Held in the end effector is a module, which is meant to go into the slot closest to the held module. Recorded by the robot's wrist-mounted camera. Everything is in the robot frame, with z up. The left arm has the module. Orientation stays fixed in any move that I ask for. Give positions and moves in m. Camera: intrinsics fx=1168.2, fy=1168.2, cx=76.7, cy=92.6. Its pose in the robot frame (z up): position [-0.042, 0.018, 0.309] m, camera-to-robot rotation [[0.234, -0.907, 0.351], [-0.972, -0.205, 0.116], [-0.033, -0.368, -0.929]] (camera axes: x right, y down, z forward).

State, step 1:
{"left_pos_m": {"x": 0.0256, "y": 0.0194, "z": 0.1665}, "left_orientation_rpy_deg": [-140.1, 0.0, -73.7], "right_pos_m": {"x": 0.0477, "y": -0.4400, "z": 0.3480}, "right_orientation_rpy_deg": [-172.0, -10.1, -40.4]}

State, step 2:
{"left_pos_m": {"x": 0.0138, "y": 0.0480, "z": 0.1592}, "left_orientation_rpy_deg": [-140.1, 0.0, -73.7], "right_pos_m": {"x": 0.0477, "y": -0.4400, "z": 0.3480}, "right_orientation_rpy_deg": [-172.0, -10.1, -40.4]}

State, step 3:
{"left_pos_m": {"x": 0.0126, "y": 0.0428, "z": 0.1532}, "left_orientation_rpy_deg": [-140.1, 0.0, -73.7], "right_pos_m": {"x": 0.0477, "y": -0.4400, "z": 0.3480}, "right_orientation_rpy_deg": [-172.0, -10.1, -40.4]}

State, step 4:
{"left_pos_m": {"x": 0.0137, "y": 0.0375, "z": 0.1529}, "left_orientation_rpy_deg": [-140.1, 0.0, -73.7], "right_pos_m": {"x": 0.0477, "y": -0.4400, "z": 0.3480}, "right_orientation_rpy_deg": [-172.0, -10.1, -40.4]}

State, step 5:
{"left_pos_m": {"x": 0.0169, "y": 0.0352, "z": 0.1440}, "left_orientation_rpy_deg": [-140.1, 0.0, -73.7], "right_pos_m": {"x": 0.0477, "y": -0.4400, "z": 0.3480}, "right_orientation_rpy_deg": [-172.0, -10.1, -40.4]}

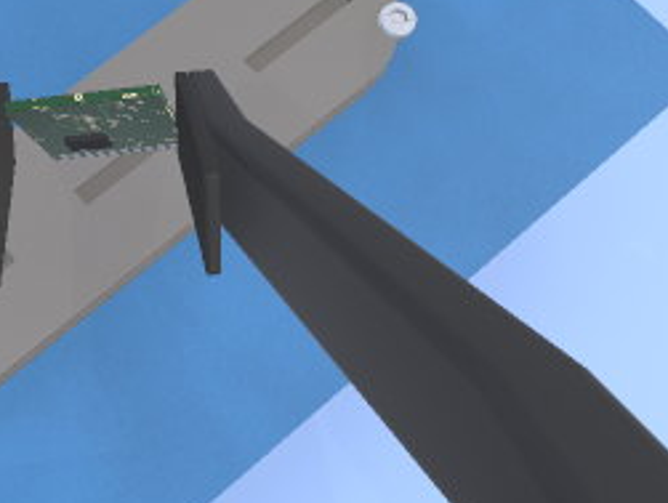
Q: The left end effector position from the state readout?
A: {"x": 0.0169, "y": 0.0352, "z": 0.1440}
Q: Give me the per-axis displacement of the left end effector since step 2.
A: {"x": 0.0031, "y": -0.0128, "z": -0.0152}
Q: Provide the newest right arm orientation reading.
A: [-172.0, -10.1, -40.4]
